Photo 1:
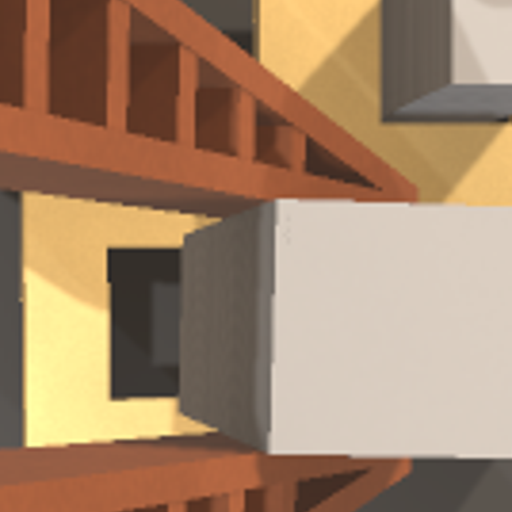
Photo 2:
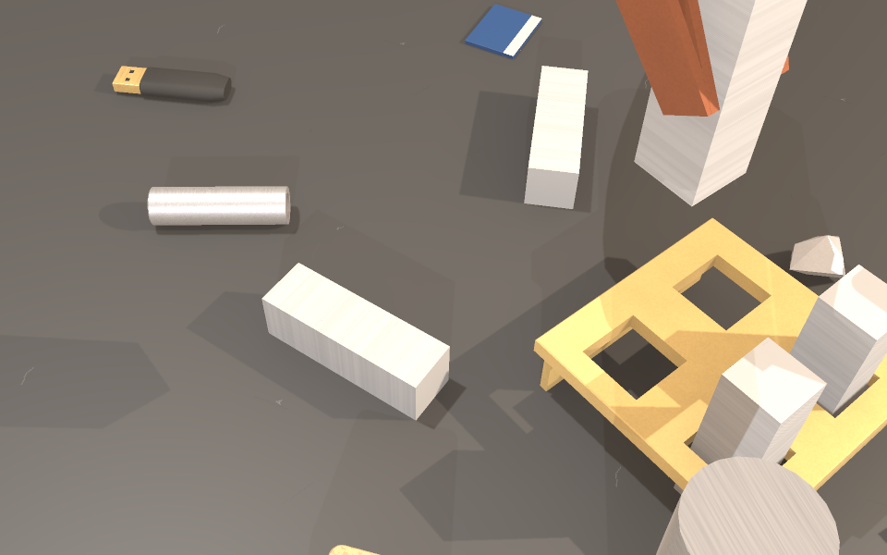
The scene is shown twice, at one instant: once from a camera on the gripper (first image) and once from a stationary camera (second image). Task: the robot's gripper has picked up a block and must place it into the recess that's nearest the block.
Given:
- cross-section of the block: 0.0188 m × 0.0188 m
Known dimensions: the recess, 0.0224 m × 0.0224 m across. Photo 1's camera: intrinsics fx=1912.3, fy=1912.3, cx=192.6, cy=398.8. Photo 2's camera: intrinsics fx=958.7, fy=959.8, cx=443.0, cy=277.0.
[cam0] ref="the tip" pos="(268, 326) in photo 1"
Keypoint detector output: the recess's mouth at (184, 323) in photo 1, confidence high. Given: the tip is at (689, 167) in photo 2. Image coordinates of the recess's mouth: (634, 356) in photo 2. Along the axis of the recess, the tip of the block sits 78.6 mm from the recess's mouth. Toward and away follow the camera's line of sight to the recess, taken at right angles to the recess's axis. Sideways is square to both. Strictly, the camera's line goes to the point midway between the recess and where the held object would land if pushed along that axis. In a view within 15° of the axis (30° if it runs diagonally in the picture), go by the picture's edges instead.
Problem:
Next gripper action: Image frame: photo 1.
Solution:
It's lined up and straight, so push it straight in.
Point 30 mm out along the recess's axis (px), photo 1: (210, 324)
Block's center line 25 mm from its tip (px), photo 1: (310, 327)
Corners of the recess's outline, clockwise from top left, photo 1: (107, 246), (259, 247), (259, 399), (108, 400)
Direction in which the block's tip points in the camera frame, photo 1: [-0.12, -0.04, 0.99]
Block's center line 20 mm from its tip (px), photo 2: (708, 102)
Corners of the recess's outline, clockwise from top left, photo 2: (582, 351), (633, 315), (687, 360), (636, 400)
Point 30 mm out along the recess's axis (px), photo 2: (652, 293)
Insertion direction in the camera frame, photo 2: [-0.02, 0.64, 0.77]
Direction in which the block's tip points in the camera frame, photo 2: [-0.02, 0.64, 0.77]
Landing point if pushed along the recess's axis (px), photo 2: (634, 356)
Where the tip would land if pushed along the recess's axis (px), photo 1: (184, 324)
